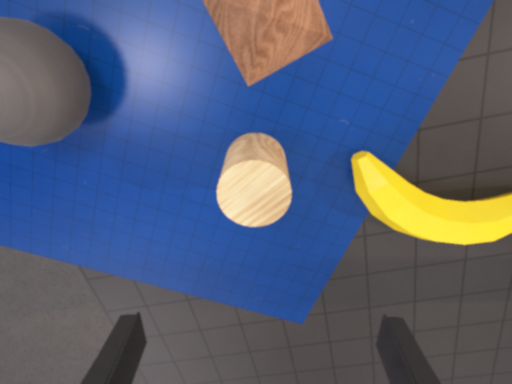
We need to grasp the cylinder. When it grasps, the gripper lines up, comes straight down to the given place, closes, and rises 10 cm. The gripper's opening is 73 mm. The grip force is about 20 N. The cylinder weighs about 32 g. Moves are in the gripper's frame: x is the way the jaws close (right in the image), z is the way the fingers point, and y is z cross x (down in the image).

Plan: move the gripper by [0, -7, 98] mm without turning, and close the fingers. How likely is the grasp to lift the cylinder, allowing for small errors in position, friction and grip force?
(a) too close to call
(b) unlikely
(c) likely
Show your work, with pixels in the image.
Open fingertips: [197, 177] and [325, 177]
Their height above the table: 24 mm
Way in: clear.
The fingers overlap it by 22 mm from their tips.
Width at the pads: 38 mm
Once gripped, the pads press on it head-on.
Weight: about 32 g
Center of mass: [254, 176], 0 mm horizontally from the middle of where it's gripped
The pads can hold that.
Answer: c
